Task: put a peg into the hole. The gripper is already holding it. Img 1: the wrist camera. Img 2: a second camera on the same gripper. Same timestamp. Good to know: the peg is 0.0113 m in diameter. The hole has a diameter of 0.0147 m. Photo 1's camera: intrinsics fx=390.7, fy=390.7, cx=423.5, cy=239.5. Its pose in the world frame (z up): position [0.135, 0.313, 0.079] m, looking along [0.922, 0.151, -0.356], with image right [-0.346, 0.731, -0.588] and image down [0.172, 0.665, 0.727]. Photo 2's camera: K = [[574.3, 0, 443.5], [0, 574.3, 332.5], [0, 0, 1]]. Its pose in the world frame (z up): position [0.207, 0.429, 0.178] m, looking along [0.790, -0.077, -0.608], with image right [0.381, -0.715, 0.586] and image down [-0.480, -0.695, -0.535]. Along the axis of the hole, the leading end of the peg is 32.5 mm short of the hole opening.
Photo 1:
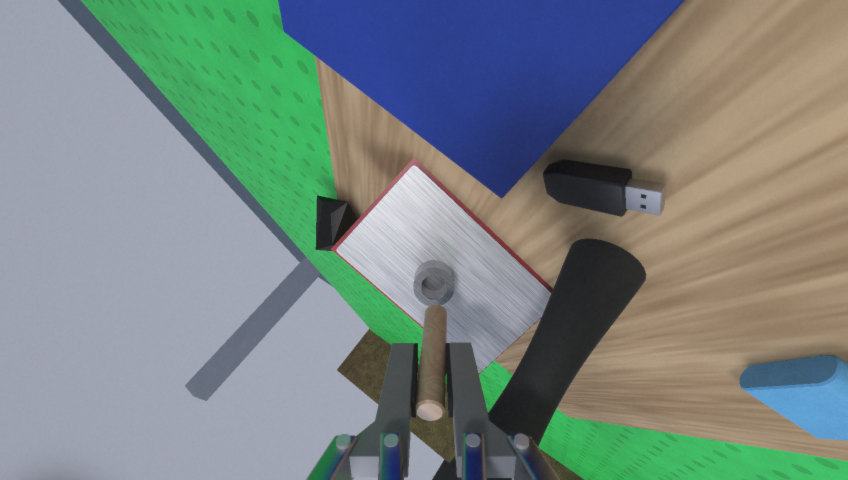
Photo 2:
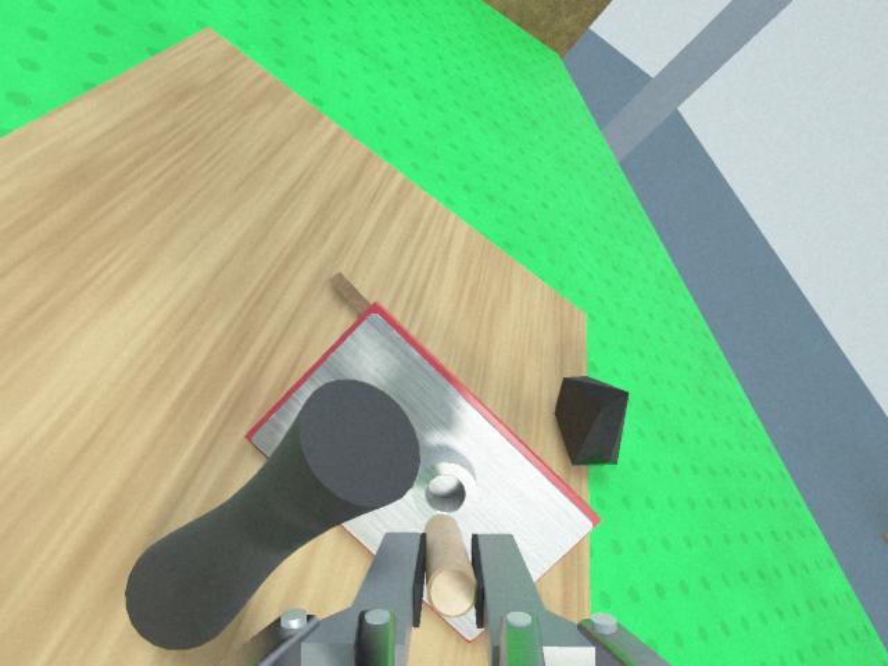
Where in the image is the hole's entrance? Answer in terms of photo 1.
(433, 287)

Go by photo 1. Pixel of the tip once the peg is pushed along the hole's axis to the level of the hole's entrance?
(435, 289)

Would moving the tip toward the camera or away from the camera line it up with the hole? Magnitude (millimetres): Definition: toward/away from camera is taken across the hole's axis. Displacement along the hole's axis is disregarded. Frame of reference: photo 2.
1.3 mm away

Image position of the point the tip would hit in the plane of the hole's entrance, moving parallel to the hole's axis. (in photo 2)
(443, 490)

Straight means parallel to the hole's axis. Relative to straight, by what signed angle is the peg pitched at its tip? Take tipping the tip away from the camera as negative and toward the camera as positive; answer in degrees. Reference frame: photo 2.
-14.0°

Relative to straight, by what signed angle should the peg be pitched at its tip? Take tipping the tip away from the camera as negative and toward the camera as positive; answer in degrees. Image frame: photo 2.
+14.0°

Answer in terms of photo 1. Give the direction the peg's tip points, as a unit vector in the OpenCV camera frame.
[0.07, -0.47, 0.88]

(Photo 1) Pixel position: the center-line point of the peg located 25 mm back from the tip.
(433, 348)

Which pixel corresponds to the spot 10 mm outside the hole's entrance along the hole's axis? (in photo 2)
(445, 505)

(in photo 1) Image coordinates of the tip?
(436, 312)

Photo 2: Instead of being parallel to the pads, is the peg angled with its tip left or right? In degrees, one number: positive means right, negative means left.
-3.2

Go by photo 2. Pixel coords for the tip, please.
(441, 531)

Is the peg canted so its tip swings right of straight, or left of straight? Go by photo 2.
Left

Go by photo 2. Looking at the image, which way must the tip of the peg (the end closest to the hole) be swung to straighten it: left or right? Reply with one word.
right

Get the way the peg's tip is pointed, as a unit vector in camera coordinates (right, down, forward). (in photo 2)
[-0.04, 0.12, 0.99]

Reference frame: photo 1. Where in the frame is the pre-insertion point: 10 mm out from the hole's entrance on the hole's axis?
(434, 293)

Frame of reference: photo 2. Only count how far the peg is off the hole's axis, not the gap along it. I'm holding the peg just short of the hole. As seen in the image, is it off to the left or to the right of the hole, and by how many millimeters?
To the left, 0.8 mm

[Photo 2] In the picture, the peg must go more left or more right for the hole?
More right

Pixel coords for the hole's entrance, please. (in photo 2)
(445, 494)
